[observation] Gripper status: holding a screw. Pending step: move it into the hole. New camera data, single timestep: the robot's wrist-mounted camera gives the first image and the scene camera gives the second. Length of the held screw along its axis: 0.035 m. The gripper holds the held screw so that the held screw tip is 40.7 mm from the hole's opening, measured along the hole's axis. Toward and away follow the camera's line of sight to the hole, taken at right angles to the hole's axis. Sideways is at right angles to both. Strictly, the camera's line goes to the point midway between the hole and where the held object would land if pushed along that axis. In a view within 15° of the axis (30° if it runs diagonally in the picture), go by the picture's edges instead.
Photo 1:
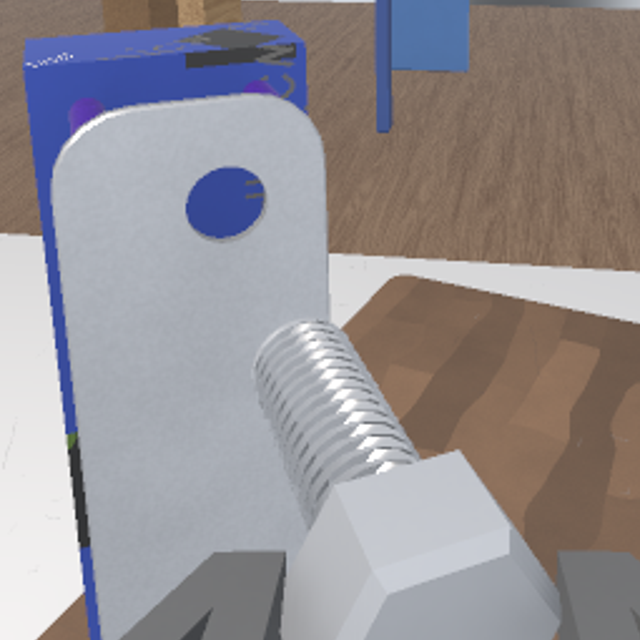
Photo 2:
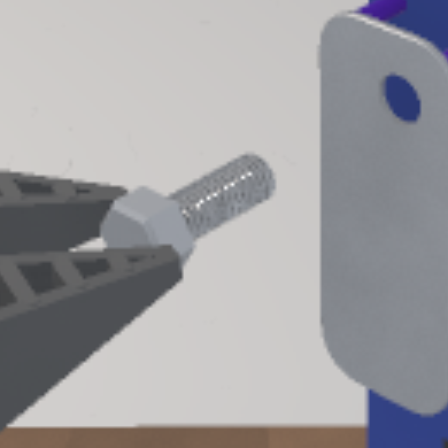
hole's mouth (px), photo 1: (227, 205)
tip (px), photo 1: (301, 362)
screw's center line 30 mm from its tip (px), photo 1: (420, 605)
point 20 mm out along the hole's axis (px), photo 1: (258, 269)
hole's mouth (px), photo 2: (399, 100)
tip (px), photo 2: (258, 175)
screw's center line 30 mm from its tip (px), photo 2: (147, 237)
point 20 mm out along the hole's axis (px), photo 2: (332, 137)
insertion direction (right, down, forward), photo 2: [0.75, -0.37, 0.54]
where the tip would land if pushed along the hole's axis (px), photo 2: (398, 98)
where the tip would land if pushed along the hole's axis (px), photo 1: (224, 203)

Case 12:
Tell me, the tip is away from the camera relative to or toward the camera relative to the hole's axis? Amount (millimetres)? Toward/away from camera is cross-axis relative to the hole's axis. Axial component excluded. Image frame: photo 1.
toward, 0.4 mm

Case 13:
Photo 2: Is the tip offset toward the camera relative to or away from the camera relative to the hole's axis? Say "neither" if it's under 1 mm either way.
neither
